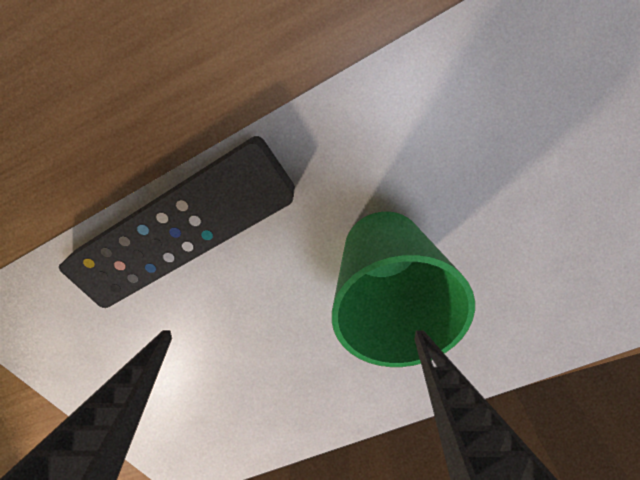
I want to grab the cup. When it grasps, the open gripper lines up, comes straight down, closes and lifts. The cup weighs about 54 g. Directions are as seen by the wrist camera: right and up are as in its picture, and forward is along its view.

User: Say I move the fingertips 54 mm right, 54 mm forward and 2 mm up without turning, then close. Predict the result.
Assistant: It's held firmly, and lifts cleanly.

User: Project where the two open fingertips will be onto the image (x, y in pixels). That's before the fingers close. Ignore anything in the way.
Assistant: (305, 307) and (489, 308)

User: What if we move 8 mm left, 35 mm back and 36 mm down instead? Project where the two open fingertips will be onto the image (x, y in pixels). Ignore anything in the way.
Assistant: (108, 468) and (417, 468)

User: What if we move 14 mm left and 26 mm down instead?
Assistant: (137, 397) and (381, 397)
